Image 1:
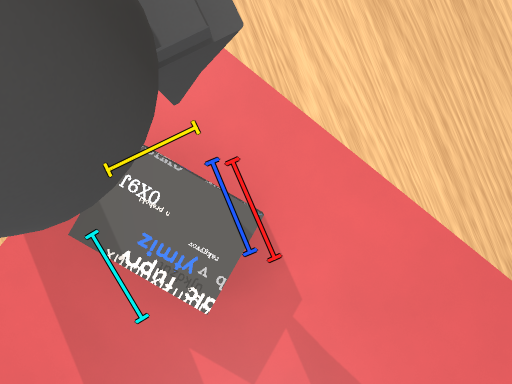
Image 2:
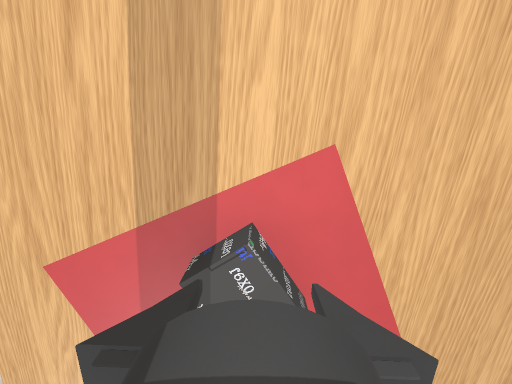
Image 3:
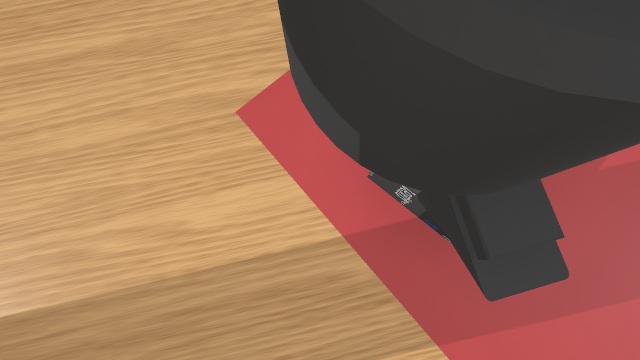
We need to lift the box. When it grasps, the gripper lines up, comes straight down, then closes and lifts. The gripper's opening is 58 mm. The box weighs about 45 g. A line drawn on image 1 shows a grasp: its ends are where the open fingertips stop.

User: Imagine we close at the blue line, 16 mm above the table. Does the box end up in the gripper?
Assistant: No
